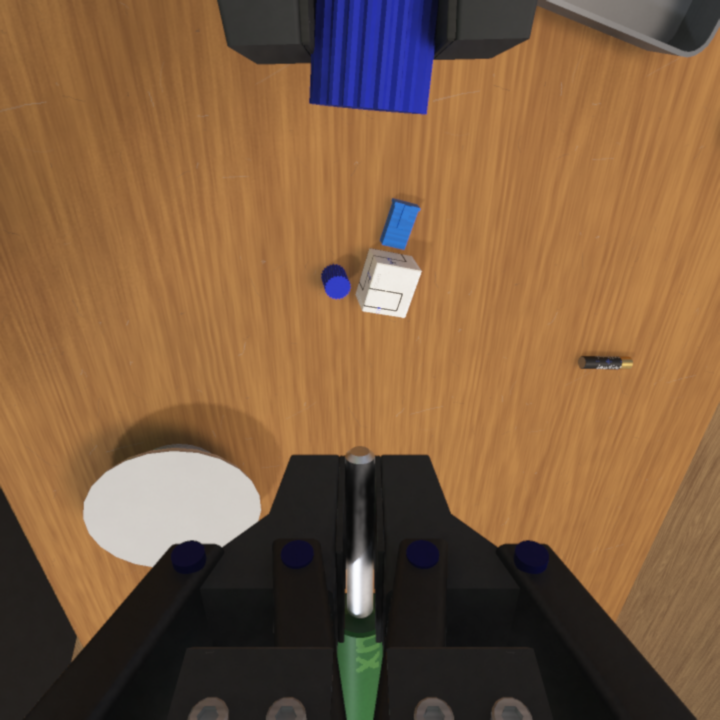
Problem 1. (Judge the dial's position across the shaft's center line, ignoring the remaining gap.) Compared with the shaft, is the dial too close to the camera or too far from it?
Too far
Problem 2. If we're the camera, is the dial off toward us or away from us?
away from us
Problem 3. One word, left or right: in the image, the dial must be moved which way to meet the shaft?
left
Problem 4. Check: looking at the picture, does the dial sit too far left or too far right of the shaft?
Too far right
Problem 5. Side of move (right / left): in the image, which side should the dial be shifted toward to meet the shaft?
Left
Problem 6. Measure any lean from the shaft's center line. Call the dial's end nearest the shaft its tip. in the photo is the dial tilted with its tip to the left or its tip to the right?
left
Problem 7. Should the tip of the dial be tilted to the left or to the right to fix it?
The tip should be tilted to the right.
